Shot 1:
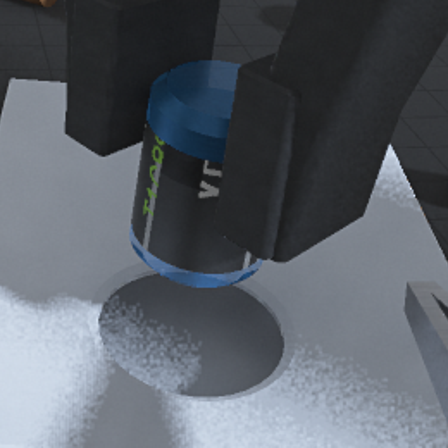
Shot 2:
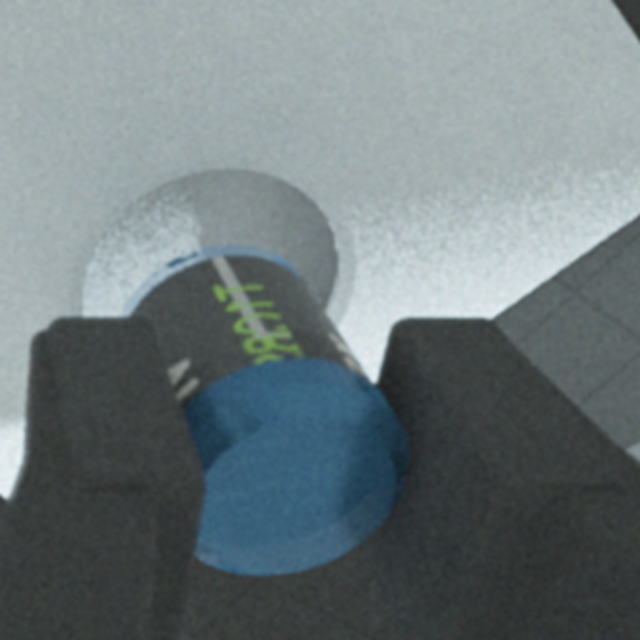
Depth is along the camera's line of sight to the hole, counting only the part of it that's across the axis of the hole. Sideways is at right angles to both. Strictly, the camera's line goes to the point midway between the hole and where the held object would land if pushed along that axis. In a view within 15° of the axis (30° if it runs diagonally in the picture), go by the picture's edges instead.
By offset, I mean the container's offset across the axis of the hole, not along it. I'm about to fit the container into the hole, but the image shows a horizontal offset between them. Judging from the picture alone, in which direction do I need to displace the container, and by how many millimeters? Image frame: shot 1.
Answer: Right, 1 mm.
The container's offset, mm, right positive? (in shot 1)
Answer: -1 mm
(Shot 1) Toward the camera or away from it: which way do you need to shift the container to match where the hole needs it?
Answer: Toward
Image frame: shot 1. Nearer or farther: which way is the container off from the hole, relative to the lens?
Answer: Farther
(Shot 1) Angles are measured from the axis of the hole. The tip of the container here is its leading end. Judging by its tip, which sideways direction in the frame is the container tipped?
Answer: Left
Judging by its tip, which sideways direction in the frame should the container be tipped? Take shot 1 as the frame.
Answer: Right
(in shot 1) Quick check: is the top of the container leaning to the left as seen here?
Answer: No.
